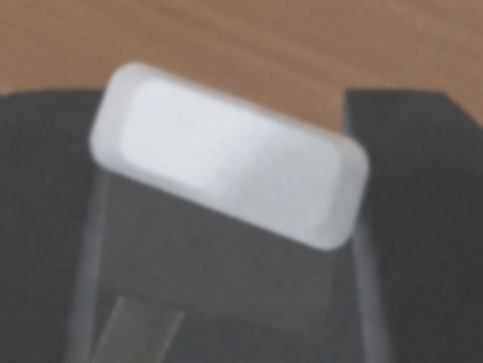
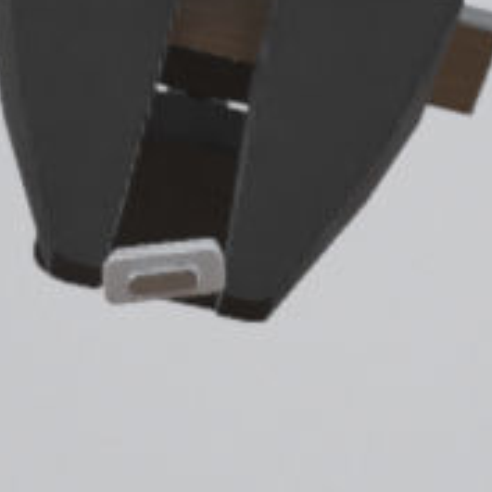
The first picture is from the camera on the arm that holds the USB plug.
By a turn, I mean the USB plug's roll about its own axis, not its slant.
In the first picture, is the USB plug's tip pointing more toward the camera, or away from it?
away

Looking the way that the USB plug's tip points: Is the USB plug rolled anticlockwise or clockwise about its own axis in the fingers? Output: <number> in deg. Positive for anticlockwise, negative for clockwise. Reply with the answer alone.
-19

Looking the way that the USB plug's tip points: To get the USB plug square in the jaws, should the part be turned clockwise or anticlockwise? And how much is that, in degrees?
19 degrees anticlockwise
